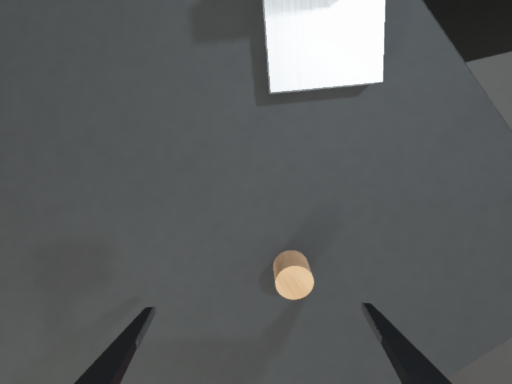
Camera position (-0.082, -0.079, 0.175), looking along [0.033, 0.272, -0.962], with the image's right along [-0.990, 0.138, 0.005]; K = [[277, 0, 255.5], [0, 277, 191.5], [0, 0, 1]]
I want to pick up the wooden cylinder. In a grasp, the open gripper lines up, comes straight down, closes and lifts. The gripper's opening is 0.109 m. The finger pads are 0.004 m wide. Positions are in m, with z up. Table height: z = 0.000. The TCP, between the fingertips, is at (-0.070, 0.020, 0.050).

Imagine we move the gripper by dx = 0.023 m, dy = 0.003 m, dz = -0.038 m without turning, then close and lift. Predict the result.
A finger hits the wooden cylinder on the way in.
